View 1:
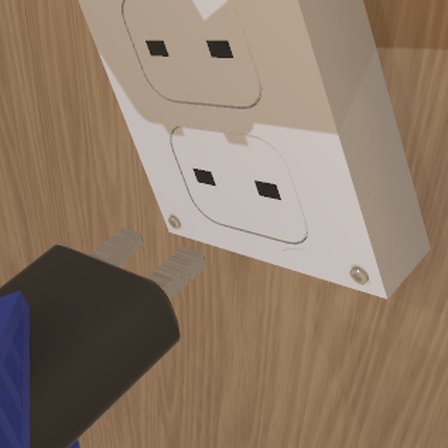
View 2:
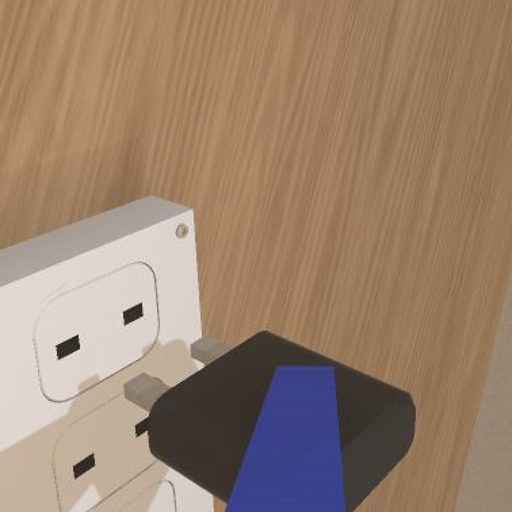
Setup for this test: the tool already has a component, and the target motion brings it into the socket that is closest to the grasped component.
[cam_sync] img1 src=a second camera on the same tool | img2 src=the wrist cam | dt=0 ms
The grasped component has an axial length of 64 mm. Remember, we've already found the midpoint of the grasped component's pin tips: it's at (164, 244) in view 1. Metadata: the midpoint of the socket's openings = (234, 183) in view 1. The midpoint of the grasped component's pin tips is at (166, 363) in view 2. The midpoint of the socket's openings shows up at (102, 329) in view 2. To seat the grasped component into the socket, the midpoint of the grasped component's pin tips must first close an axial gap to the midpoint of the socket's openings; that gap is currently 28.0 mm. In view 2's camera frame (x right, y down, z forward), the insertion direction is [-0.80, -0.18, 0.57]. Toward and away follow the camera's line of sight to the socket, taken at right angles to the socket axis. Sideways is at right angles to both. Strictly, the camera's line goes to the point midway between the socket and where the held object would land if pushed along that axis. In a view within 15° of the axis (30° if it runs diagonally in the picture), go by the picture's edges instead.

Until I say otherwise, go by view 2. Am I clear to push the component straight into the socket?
Yes. It's lined up and straight, so slide it straight in.
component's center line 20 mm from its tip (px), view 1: (107, 293)
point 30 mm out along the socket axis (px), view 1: (158, 248)
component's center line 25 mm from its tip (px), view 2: (234, 399)
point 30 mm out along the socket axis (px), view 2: (172, 366)
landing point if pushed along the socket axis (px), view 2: (102, 329)
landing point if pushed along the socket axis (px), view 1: (234, 183)
